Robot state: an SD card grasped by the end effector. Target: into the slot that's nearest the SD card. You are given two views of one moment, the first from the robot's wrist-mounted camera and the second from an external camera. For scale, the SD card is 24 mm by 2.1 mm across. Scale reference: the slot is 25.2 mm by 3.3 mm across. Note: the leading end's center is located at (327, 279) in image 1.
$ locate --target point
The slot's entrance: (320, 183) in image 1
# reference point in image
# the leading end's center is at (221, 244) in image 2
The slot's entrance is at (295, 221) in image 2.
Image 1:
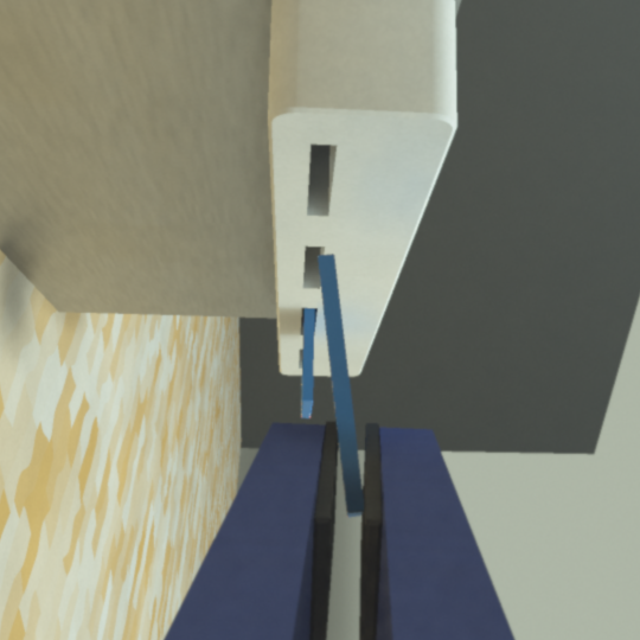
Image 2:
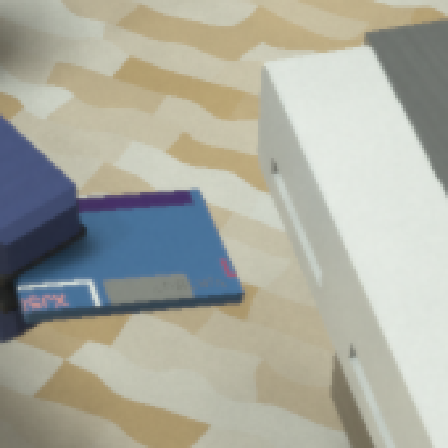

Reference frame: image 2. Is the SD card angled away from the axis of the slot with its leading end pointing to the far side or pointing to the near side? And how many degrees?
far side, 6°
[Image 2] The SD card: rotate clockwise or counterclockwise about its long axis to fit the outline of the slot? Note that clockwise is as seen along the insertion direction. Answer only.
clockwise
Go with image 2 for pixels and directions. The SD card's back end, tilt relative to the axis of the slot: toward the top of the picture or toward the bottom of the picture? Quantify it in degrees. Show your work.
Leading end at (221, 244)
20 mm back along its center line: (89, 255)
If it were straight, that would be at (88, 266)
The difference has a component of 11.1 px toward the top of the picture
At about 6.86 px/mm, that's 11.1 / 6.86 = 1.6 mm
Its back end leans asin(1.6 / 20) = 5° that way, so its leading end points toward the bottom of the picture
Answer: up, 5°
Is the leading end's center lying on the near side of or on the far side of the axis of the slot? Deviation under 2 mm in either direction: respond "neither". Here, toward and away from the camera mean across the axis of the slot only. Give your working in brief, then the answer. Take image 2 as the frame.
Image 2: leading end at (221, 244), slot at (295, 221)
Image 1: leading end at (327, 279), slot at (320, 183)
Let g be the gap along the axis, d the offset away from image 2's camera, and s the offset downward in image 2
s ≈ 1.6 mm
In image 2 it looks 11.4 mm out along the axis: 0.97 g + 0.24 d = 11.4
In image 1 it looks 1.3 mm across the axis (right is positive): -0.7 d - 0.71 s = 1.3
Solving: g = 12.6 mm, d = -3.5 mm
Answer: near side
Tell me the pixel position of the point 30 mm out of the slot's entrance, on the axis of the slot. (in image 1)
(316, 400)
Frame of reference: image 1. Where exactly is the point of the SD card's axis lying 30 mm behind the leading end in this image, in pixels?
(353, 499)
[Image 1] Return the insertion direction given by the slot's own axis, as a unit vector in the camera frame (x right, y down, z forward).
[0.01, -0.97, 0.22]
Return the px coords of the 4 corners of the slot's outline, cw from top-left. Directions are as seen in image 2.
(273, 158), (321, 271), (319, 287), (272, 173)
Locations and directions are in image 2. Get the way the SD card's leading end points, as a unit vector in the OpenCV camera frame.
[0.97, -0.07, 0.24]
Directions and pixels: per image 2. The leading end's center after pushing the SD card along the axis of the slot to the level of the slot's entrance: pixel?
(303, 230)
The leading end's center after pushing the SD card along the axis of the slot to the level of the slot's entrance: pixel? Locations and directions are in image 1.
(329, 193)
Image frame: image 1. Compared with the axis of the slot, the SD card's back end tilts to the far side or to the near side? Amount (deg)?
far side, 1°
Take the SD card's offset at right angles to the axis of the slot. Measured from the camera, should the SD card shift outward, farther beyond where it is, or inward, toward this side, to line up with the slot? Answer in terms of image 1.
Inward
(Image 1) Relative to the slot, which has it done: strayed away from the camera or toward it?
away
